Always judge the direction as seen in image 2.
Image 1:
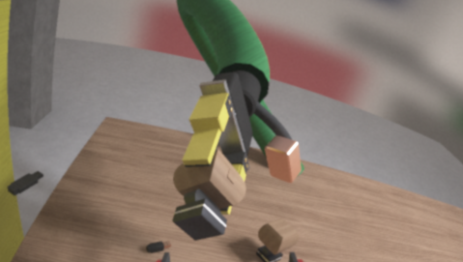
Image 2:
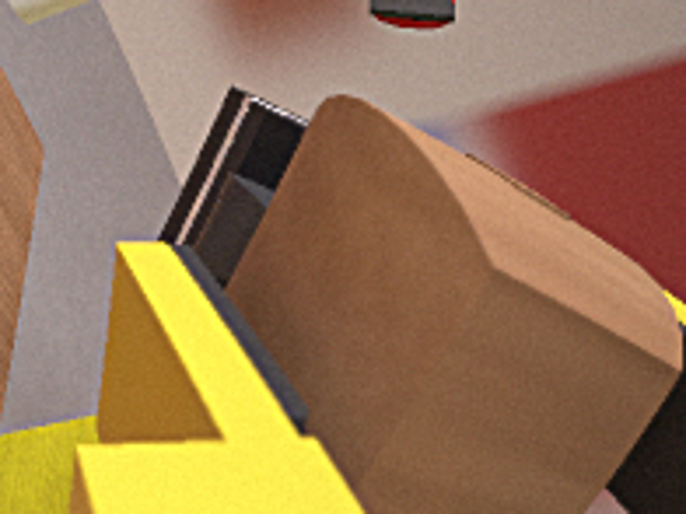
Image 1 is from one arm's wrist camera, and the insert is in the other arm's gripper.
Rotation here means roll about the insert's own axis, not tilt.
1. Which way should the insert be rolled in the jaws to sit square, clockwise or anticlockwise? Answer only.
Anticlockwise
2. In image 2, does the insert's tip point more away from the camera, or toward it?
Away
